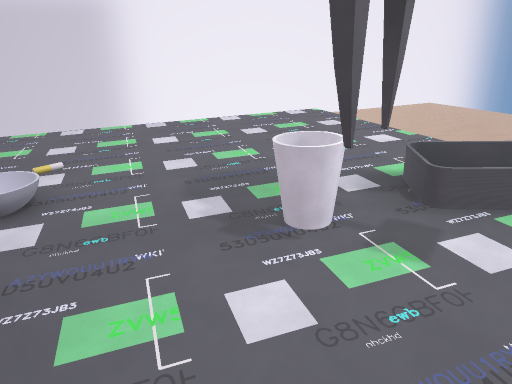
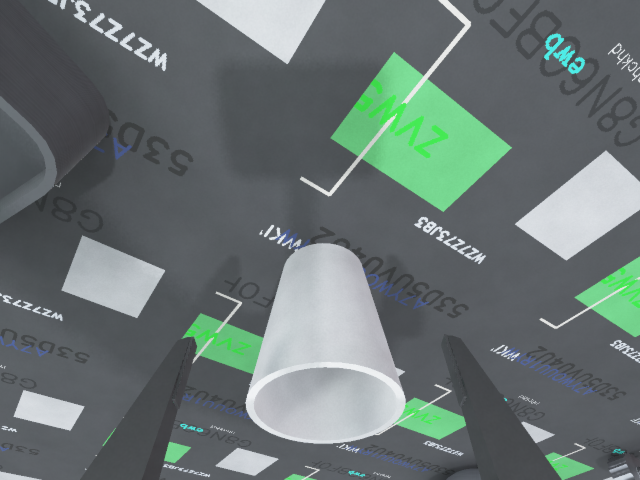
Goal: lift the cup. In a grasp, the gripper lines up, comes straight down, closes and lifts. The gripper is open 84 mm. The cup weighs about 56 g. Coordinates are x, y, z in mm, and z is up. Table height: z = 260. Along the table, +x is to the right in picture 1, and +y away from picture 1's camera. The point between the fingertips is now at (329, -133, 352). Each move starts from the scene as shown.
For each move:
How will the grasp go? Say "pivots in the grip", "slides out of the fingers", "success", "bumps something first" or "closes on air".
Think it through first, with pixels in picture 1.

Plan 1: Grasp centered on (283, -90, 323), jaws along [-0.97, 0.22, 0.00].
Open fingertips: (268, 156) and (351, 159)
Their height above the table: 63 mm
Way in: clear.
The fingers overlap it by 23 mm from their tips.
Width at the pads: 66 mm
Once gripped, the pads press on it about 20° from head-on.
Weight: about 56 g
Center of mass: (308, 182), 12 mm horizontally from the middle of where it's gripped
The pads can hold that.
Answer: success

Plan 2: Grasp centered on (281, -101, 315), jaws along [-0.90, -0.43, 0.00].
Open fingertips: (271, 175) and (342, 162)
Their height above the table: 55 mm
Way in: clear.
The fingers overlap it by 31 mm from their tips.
Width at the pads: 67 mm
Once gripped, the pads press on it head-on.
Weight: about 56 g
Center of mass: (308, 182), 2 mm horizontally from the middle of where it's gripped
The pads can hold that.
Answer: success

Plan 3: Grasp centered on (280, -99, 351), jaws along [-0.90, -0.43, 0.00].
Open fingertips: (269, 138) and (342, 127)
Their height above the table: 91 mm
Way in: clear.
Between the pads: nothing. They close 5 mm short of it.
Answer: closes on air

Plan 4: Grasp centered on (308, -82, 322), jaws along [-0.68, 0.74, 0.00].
Open fingertips: (301, 149) and (367, 163)
Their height above the table: 62 mm
Way in: clear.
The fingers overlap it by 24 mm from their tips.
They meet a corner or a slope.
That's too steep for friction to hold.
Answer: slides out of the fingers

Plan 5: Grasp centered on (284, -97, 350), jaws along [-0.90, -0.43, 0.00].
Open fingertips: (273, 138) and (346, 128)
Their height above the table: 90 mm
Way in: clear.
Between the pads: nothing. They close 4 mm short of it.
Answer: closes on air

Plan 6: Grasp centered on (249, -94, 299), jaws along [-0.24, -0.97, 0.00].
Open fingertips: (267, 197) and (282, 170)
Their height above the table: 39 mm
Way in: clear.
The fingers overlap it by 47 mm from their tips.
They meet a corner or a slope.
That's too steep for friction to hold.
Answer: slides out of the fingers
